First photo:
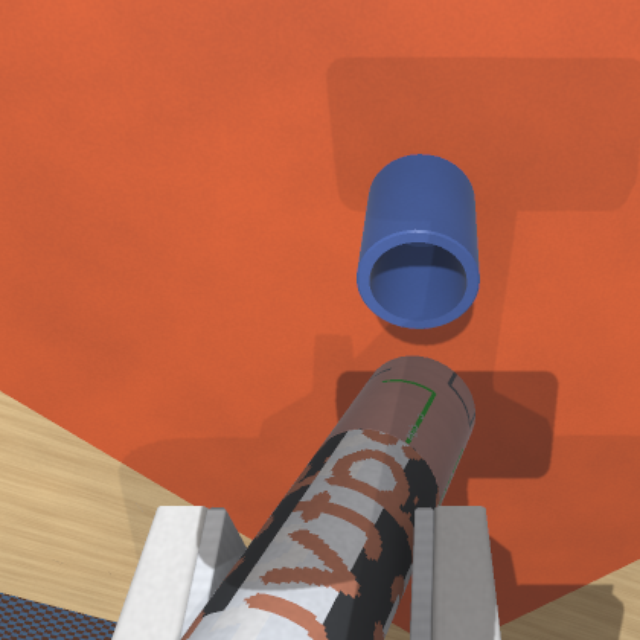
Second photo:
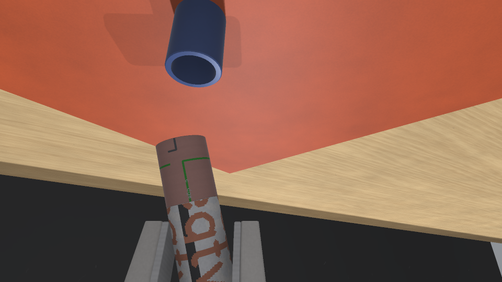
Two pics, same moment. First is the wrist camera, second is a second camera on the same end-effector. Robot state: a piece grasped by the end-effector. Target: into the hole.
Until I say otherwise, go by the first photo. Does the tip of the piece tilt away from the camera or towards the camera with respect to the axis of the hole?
away
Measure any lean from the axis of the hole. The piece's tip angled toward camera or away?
away
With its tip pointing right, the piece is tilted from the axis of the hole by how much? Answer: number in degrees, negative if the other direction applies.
15
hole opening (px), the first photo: (418, 282)
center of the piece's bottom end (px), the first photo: (420, 406)
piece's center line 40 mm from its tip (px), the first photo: (323, 577)
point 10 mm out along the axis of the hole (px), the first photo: (416, 315)
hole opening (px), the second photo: (193, 70)
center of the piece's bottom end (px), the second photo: (180, 141)
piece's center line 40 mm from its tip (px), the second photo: (202, 251)
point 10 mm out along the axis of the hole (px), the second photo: (191, 90)
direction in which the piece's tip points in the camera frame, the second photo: [-0.23, -0.96, 0.17]
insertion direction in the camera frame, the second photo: [0.02, -0.90, 0.43]
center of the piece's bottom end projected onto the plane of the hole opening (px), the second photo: (191, 70)
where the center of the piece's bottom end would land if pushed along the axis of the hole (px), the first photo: (424, 282)
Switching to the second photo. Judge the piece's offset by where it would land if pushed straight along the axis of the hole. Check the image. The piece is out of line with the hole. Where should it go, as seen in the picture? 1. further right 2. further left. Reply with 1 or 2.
1
